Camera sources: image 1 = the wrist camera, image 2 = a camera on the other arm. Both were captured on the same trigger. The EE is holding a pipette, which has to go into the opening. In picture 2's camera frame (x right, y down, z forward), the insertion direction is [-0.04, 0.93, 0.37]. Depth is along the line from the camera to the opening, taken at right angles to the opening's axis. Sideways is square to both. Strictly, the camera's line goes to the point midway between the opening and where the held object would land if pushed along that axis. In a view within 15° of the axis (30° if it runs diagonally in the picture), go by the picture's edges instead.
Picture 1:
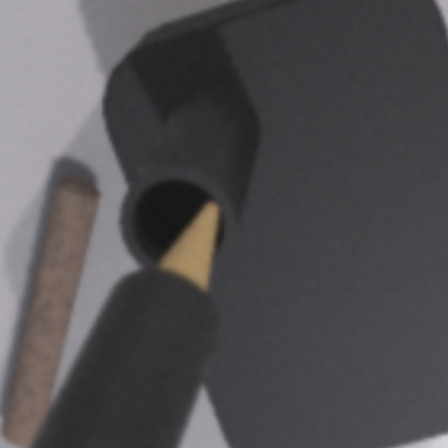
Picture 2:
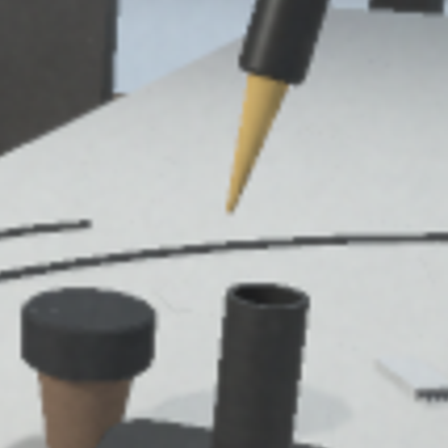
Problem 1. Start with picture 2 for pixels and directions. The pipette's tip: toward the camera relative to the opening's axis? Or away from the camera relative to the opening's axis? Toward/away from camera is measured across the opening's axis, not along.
Toward
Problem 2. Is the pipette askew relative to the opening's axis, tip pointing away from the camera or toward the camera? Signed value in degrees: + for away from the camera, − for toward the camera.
-7
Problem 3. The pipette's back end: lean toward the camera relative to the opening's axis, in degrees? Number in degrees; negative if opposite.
-7
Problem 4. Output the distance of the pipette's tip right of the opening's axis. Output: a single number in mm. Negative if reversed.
-7.6
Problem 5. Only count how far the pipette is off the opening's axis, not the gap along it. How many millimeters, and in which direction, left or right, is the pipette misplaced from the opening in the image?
7.6 mm, left
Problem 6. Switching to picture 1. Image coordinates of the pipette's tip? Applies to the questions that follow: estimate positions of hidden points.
(212, 209)
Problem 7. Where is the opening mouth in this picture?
(178, 226)
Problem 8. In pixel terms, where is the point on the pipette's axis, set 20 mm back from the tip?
(170, 304)
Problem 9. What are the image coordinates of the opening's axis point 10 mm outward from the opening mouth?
(168, 250)
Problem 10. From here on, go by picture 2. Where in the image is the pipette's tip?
(229, 213)
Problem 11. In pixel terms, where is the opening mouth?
(267, 295)
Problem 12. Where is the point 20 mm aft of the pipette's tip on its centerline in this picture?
(265, 91)
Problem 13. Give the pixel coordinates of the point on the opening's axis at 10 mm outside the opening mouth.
(273, 237)
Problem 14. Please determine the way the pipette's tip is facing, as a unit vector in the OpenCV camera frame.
[-0.25, 0.93, 0.27]
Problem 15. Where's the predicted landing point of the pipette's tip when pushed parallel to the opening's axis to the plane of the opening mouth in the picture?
(221, 296)
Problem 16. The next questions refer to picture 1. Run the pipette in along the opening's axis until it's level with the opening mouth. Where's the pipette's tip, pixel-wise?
(223, 176)
